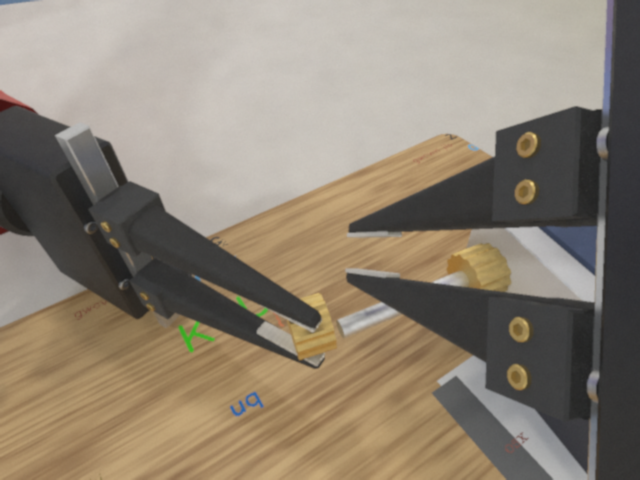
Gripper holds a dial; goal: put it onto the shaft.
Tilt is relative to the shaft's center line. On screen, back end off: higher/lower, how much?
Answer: Higher, 4°
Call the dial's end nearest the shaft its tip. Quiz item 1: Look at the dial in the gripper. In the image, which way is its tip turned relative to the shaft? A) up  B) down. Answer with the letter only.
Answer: B
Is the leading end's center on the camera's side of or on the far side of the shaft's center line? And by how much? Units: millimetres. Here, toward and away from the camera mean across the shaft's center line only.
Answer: 3 mm to the far side
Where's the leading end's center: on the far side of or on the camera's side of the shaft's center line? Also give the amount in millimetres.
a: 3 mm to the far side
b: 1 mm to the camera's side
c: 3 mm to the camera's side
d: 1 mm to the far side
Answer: a
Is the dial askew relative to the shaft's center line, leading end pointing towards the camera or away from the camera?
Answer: towards
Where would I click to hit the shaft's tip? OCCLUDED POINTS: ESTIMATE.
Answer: (340, 329)
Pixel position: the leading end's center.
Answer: (327, 320)
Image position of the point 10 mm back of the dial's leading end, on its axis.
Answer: (299, 329)
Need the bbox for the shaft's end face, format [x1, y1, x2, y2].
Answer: [336, 320, 344, 338]
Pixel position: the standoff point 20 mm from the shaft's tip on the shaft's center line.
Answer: (285, 351)
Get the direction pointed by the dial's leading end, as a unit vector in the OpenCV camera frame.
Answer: [0.95, -0.27, 0.16]
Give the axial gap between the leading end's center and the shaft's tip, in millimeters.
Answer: 2
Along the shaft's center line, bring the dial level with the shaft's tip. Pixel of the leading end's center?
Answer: (333, 317)
